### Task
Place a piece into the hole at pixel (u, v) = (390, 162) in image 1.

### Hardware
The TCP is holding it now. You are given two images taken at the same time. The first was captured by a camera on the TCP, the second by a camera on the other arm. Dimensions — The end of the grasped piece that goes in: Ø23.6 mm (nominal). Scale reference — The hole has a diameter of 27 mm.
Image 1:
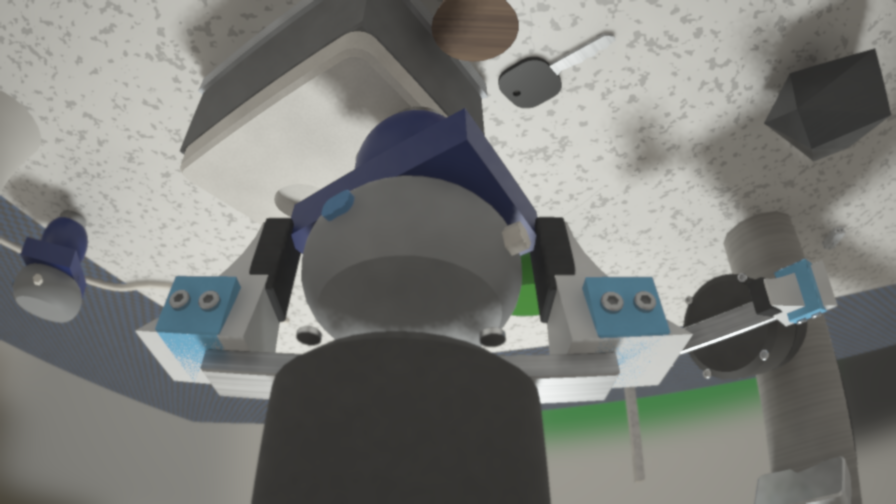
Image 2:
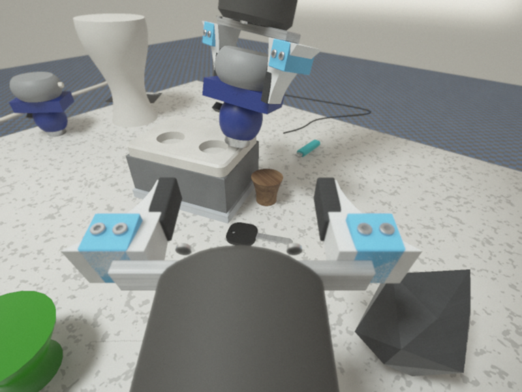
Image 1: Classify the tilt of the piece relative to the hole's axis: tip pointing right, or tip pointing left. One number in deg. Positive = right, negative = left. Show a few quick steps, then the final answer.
Tip at (419, 134)
50 mm back along its center line: (413, 237)
If it were straight, that would be at (416, 261)
The difference has a component of 4.7 px left
At about 3.59 px/mm, that's 4.7 / 3.59 = 1.3 mm
Its rear end leans asin(1.3 / 50) = 1° that way, so its tip points right
=> +1

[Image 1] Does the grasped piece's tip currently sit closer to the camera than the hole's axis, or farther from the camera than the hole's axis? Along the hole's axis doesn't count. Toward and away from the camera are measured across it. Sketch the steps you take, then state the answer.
Image 1: tip at (419, 134), hole at (390, 162)
Image 2: tip at (236, 143), hole at (213, 146)
Let g be the gap along the axis, d the offset away from image 1's camera, and s the offset to the right in image 1
s ≈ 9.7 mm
In image 1 it looks -10.5 mm out along the axis: 0.76 g + 0.65 d - 0.02 s = -10.5
In image 2 it looks 21.6 mm across the axis (right is positive): -0.93 d + 0.36 s = 21.6
Solving: g = 3.1 mm, d = -19.5 mm
=> Closer

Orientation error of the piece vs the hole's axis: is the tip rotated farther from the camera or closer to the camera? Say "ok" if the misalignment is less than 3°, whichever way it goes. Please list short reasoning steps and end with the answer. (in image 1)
Tip at (419, 134)
50 mm back along its center line: (413, 237)
If it were straight, that would be at (416, 261)
The difference has a component of 20.1 px closer to the camera
At about 1.83 px/mm, that's 20.1 / 1.83 = 11.0 mm
Its rear end leans asin(11.0 / 50) = 13° that way, so its tip points farther from the camera
=> Farther

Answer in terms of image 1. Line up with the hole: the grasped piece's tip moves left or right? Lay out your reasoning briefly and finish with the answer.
Tip at (419, 134), hole at (390, 162)
Gap along the axis ≈ 2.9 mm
Pushed straight in, it lands at (419, 128)
Its miss has a component of 26.7 px right
Scale that way ≈ 2.76 px/mm
Offset = 26.7 / 2.76 = 9.7 mm
=> Left

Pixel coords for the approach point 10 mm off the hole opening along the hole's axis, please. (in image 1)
(389, 183)

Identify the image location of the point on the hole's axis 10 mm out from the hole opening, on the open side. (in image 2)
(212, 136)

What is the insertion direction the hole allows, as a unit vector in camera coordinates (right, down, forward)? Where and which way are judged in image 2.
[-0.02, 0.79, 0.61]

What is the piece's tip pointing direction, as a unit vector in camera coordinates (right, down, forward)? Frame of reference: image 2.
[-0.20, 0.85, 0.49]

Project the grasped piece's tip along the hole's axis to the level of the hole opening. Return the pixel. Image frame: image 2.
(237, 146)

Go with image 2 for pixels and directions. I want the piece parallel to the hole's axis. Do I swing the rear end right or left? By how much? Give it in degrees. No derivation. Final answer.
Left, 11°

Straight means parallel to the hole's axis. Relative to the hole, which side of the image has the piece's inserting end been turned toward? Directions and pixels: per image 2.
Left
